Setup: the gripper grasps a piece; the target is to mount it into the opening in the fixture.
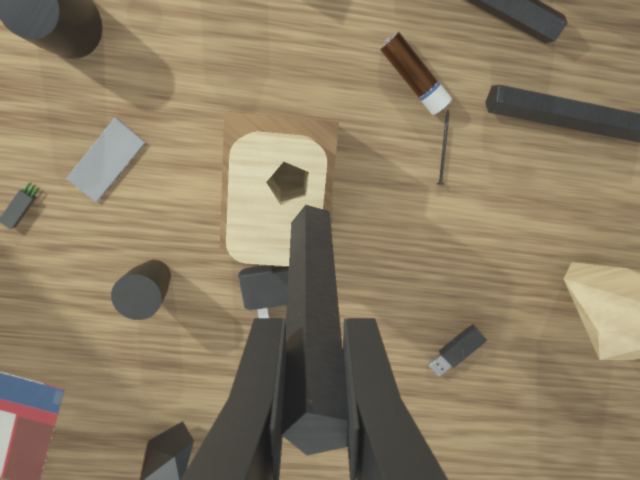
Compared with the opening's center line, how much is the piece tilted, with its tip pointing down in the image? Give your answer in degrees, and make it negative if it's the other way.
-16
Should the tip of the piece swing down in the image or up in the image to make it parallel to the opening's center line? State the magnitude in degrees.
16° down
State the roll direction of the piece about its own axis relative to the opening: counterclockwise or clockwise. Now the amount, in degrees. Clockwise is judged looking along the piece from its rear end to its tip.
6° counterclockwise
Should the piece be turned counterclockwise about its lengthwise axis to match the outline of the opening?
No
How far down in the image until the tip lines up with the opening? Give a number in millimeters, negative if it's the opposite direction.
-14.9
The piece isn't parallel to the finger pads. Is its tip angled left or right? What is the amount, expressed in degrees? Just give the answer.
1° left
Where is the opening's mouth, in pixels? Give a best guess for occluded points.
[289, 184]
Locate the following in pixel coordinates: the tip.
[312, 221]
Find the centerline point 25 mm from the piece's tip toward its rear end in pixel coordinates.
[313, 254]
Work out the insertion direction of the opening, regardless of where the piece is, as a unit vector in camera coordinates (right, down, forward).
[-0.06, -0.27, 0.96]
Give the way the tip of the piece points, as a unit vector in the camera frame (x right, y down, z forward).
[-0.02, -0.53, 0.85]
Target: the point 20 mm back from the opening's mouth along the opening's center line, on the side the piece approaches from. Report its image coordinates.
[289, 191]
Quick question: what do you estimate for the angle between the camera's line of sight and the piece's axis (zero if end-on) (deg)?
29
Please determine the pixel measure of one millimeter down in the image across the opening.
2.3
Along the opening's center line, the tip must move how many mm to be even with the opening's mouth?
Hard to tell when looking along the axis: probably 0 to 11 mm. A look from the side would help.
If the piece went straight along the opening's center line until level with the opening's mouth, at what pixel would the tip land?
[311, 217]
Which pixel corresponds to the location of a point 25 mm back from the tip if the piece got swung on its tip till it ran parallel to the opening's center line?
[315, 237]
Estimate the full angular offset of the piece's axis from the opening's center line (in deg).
16
